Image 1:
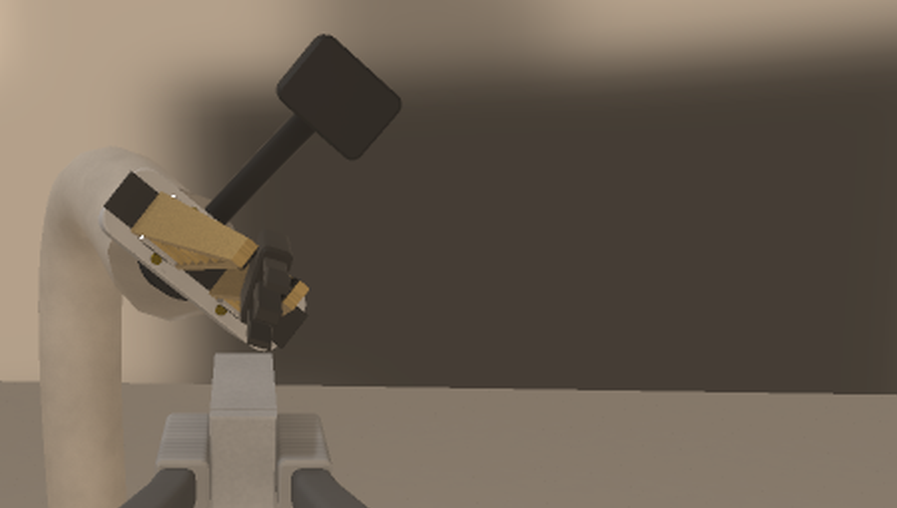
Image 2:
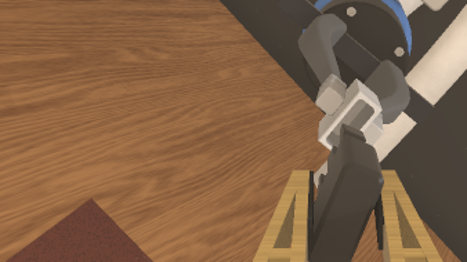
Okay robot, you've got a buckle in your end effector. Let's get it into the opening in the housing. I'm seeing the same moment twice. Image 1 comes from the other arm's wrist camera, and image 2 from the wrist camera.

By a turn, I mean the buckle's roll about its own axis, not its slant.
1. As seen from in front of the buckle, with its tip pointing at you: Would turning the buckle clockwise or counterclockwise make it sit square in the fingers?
Clockwise

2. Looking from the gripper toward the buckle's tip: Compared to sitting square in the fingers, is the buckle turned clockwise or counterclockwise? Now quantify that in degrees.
23° clockwise
